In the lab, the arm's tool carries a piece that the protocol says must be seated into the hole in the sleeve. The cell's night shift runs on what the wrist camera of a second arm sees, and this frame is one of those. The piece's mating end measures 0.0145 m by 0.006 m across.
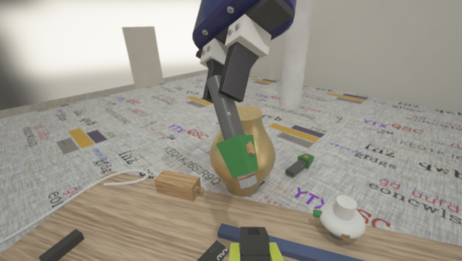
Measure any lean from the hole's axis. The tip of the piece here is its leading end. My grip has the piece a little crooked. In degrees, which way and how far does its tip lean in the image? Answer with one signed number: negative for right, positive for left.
-16°

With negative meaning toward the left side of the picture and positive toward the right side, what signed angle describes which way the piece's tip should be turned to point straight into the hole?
-16°

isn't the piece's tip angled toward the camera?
no

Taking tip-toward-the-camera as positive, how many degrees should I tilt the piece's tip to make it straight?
4 degrees

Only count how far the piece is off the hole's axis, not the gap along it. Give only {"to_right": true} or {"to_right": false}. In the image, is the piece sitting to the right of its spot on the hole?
{"to_right": false}

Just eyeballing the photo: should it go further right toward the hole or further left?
It should go further right.
